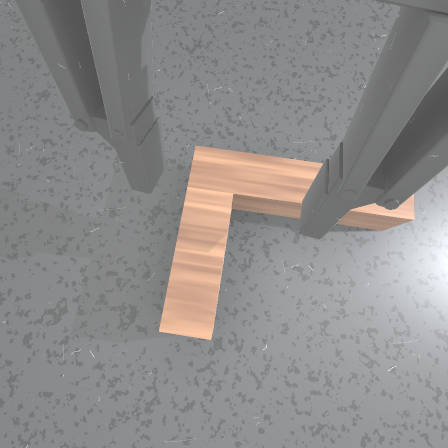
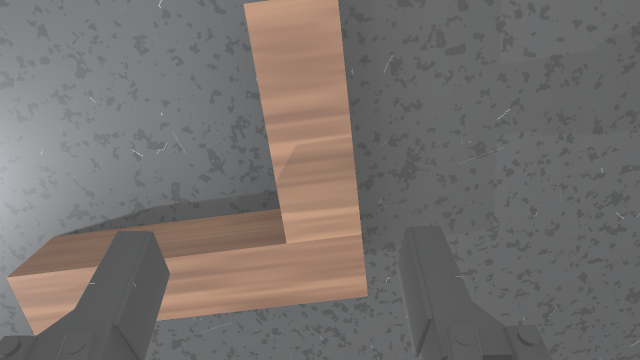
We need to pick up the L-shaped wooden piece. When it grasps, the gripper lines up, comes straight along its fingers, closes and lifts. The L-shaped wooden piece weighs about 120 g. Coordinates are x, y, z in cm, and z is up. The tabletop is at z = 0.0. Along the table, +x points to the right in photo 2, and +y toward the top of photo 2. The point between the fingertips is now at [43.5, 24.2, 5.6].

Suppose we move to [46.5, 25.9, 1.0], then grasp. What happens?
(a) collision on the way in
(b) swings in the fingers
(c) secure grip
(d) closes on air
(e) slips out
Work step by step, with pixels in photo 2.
Open fingertips: [269, 154] and [455, 152]
Their height above the table: 1.0 cm
Way in: clear.
The fingers overlap it by 2.6 cm from their tips.
Width at the pads: 2.8 cm
Once gripped, the pads press on it head-on.
Weight: about 120 g
Center of mass: [238, 214]
The pads can hold that.
Answer: c

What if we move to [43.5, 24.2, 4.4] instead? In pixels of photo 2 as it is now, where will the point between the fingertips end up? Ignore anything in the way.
[284, 232]
